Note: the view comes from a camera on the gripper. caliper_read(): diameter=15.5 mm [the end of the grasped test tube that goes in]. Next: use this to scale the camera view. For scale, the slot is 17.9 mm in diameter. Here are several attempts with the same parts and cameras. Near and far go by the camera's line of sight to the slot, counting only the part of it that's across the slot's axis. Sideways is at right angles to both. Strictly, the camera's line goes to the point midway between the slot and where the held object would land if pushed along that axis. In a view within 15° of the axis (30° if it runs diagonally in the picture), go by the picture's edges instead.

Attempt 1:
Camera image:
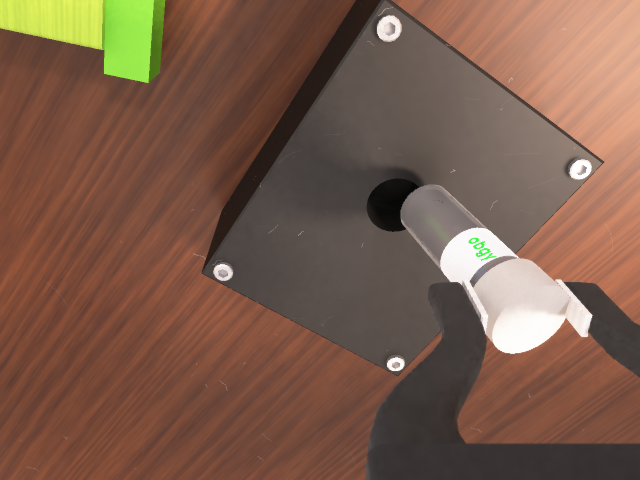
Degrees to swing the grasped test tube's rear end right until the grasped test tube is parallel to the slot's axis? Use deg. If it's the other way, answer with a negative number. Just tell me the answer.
-14

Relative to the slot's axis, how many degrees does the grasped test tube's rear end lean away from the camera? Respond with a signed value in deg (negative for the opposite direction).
11

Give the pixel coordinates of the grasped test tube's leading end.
(423, 207)

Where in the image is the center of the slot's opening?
(395, 205)

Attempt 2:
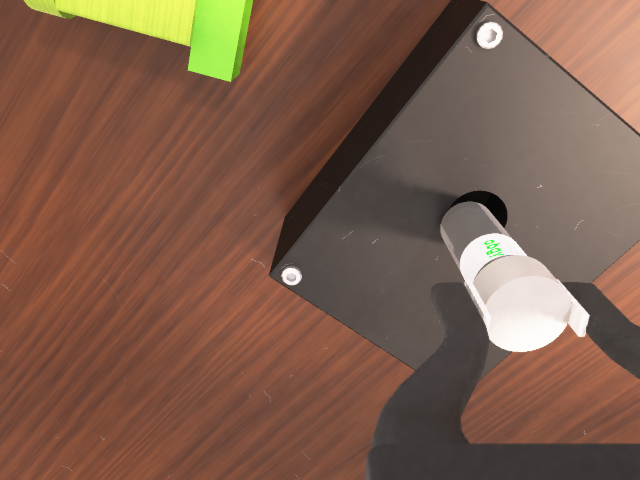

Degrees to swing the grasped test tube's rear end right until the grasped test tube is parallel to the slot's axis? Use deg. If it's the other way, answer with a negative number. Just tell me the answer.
-4

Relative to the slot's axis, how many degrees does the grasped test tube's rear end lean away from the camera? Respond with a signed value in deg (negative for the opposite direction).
0

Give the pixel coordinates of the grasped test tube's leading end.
(465, 225)

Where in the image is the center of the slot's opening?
(476, 219)

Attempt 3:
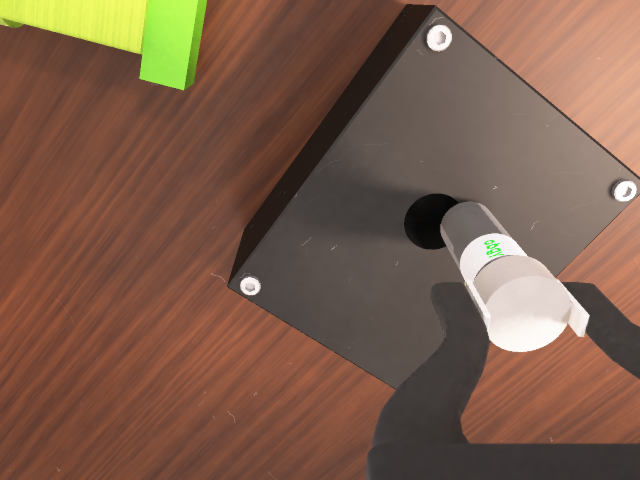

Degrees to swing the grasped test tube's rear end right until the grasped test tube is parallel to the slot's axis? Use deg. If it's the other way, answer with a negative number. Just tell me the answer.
0

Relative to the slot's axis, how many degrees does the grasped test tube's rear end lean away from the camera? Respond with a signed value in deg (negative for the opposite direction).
0

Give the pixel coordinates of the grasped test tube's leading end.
(465, 225)

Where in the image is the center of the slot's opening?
(434, 222)

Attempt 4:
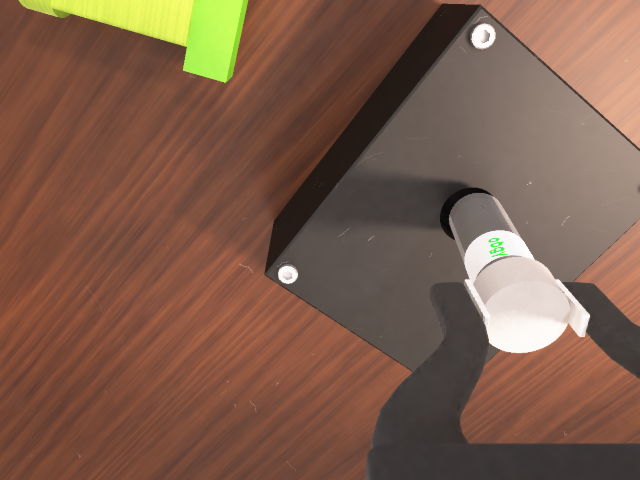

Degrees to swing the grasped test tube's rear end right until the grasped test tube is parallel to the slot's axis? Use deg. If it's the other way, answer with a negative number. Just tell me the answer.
3

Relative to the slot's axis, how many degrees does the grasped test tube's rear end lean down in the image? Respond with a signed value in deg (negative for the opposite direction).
4

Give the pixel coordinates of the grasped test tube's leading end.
(475, 216)

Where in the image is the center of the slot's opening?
(469, 215)

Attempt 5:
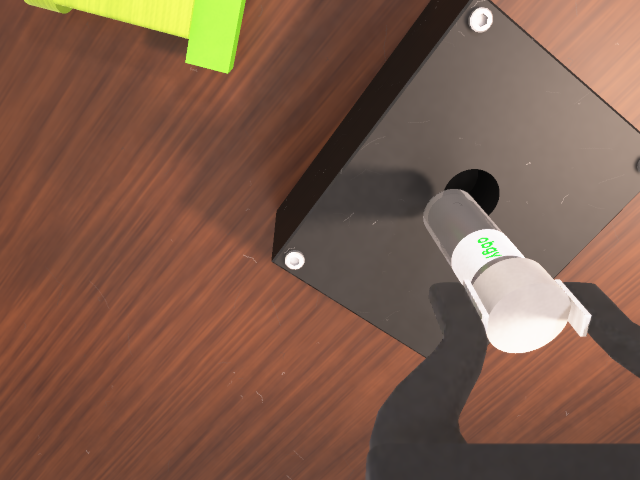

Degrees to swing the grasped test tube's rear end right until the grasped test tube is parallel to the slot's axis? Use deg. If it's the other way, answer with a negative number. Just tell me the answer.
-6

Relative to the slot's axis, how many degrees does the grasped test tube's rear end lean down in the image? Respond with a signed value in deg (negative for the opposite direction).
6

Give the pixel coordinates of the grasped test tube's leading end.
(448, 211)

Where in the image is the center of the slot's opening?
(470, 196)

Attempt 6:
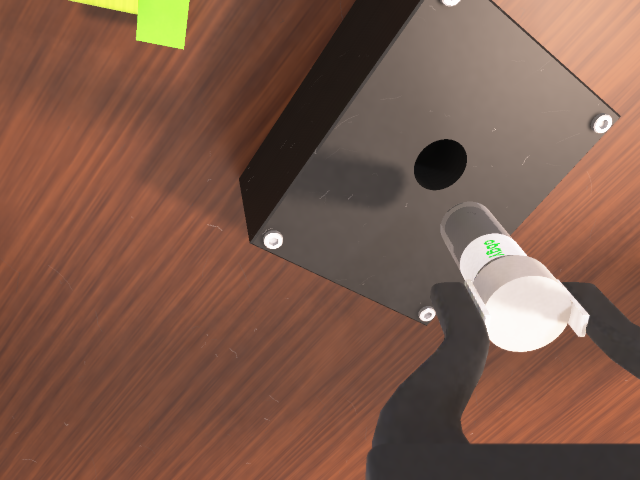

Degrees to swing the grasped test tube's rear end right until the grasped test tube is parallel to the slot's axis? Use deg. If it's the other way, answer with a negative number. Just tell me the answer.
2

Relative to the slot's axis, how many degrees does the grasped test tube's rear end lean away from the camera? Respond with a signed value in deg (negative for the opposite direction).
-14

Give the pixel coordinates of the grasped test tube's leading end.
(465, 225)

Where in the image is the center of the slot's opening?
(440, 165)

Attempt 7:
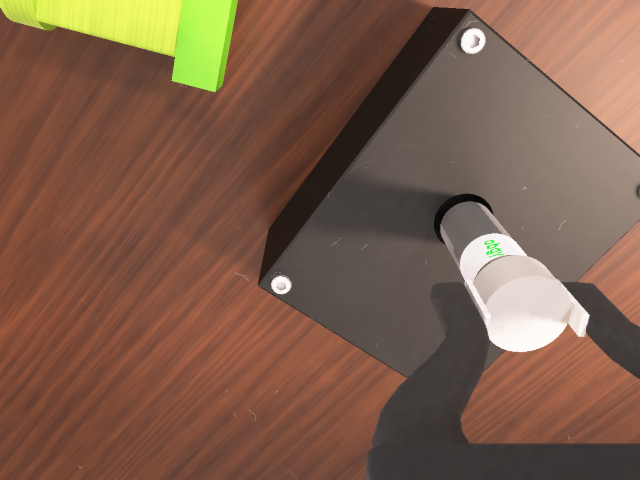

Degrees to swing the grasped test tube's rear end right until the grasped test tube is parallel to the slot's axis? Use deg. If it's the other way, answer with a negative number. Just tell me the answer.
0

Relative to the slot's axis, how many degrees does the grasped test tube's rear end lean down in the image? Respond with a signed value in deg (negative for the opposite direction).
0

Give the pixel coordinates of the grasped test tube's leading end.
(465, 225)

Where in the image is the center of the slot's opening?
(463, 222)

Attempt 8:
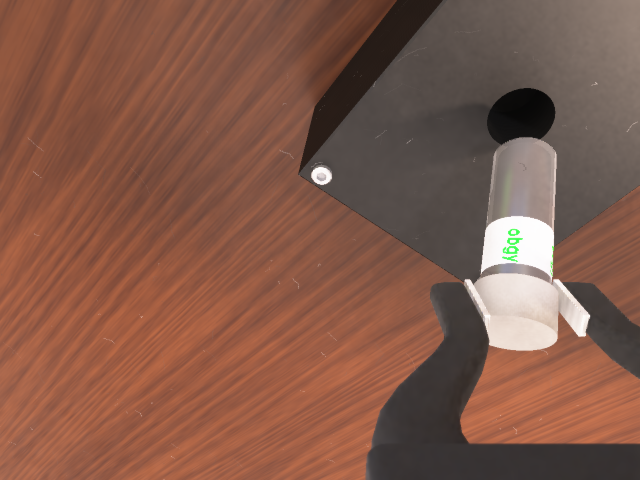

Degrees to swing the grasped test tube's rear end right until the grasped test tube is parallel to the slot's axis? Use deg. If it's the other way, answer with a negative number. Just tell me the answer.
17

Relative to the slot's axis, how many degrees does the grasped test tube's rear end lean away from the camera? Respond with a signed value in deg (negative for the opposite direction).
14

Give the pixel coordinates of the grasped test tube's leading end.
(524, 155)

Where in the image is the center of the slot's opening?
(520, 118)
